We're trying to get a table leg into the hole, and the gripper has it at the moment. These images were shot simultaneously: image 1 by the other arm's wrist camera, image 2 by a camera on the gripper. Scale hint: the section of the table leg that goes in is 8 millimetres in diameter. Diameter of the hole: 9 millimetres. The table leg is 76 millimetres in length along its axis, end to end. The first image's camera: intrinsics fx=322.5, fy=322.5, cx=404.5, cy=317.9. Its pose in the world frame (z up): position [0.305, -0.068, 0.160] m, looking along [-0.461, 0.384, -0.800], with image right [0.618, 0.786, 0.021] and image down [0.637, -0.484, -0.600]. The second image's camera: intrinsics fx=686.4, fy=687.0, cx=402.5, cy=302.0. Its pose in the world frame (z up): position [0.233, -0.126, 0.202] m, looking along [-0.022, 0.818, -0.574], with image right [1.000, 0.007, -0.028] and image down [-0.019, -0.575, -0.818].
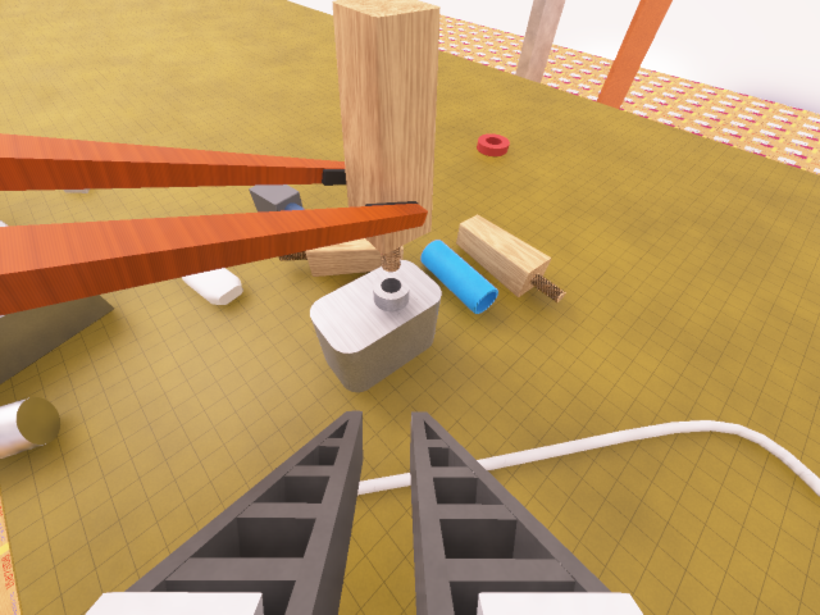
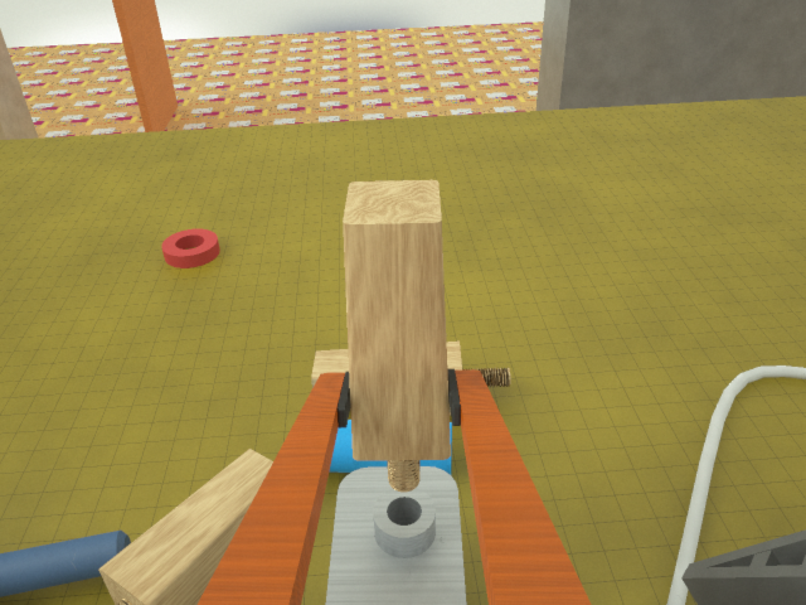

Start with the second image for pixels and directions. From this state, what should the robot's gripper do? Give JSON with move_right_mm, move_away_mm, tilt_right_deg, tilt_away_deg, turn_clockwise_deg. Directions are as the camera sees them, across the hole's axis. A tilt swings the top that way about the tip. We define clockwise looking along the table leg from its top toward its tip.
{"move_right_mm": -0.3, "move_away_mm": 0.2, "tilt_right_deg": 0, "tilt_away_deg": 0, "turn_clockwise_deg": 0}
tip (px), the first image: [390, 265]
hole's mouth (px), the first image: [391, 285]
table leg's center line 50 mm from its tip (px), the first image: [388, 134]
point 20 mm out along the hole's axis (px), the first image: [390, 249]
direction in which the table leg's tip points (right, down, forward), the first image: [-0.02, 0.60, 0.80]
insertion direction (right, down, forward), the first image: [-0.02, 0.60, 0.80]
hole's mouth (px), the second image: [404, 510]
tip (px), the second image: [404, 480]
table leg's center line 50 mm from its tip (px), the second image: [397, 316]
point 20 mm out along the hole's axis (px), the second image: [402, 457]
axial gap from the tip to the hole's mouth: 11.9 mm
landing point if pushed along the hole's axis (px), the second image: [405, 511]
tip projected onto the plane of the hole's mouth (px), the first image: [391, 285]
